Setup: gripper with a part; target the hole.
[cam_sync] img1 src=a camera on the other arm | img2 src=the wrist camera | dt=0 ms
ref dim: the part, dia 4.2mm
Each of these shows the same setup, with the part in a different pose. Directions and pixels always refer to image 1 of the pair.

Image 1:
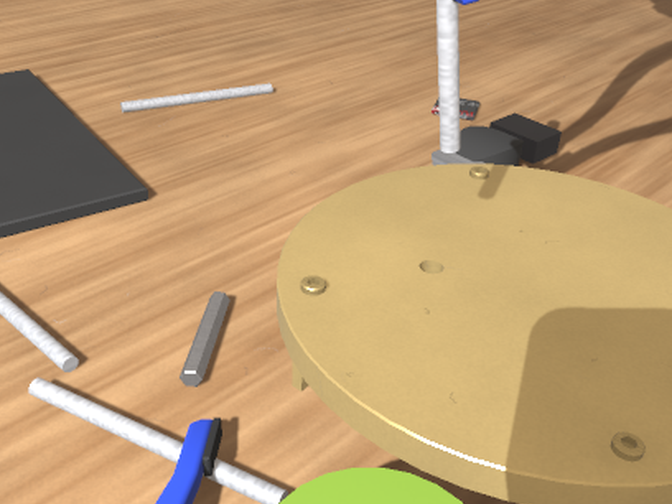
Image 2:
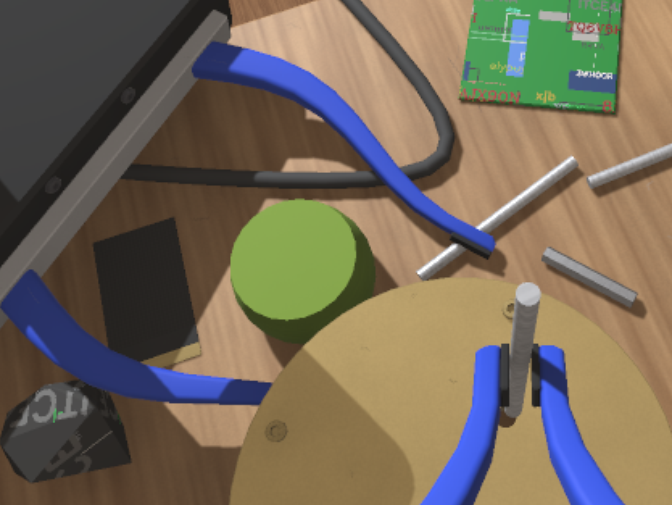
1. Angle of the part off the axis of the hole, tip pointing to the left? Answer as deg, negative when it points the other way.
-8

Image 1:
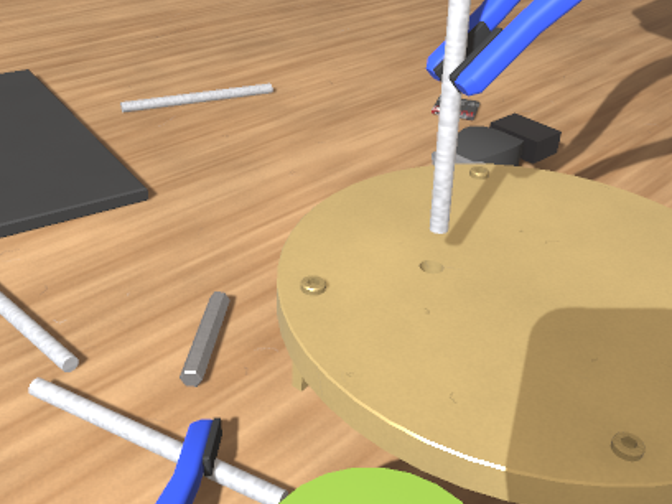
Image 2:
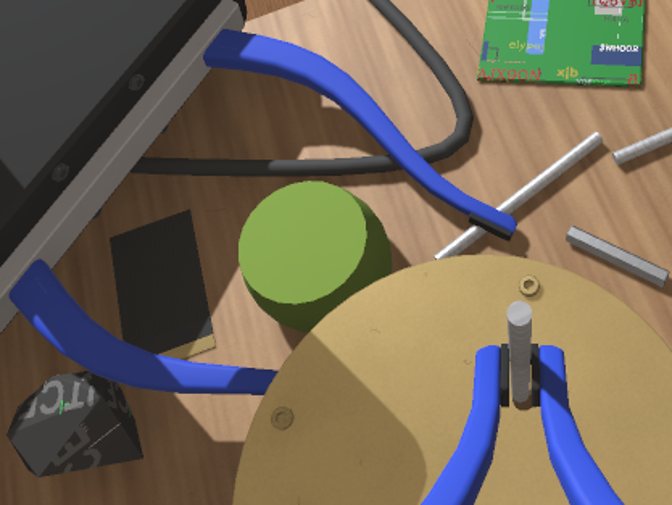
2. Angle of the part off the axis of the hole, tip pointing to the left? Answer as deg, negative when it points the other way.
-3

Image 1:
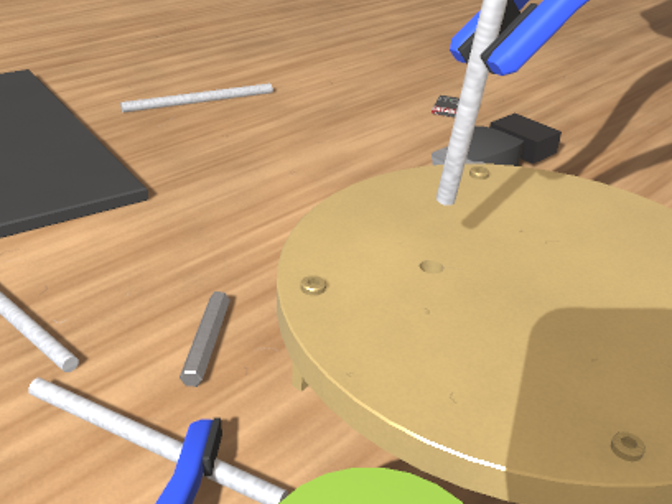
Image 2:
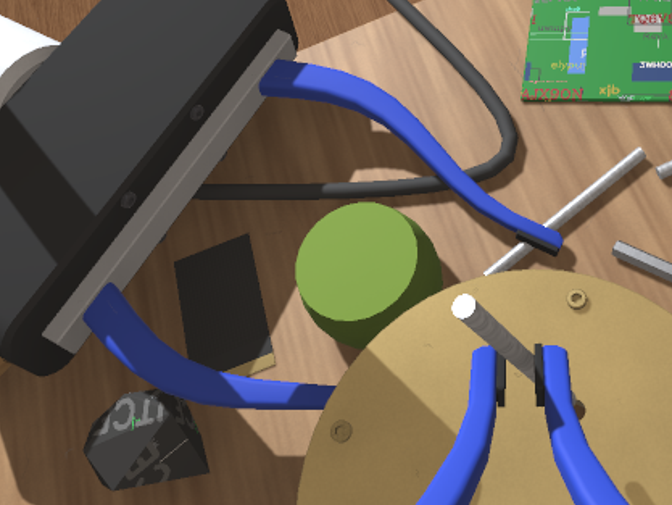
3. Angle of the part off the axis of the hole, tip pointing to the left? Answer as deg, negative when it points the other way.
+4
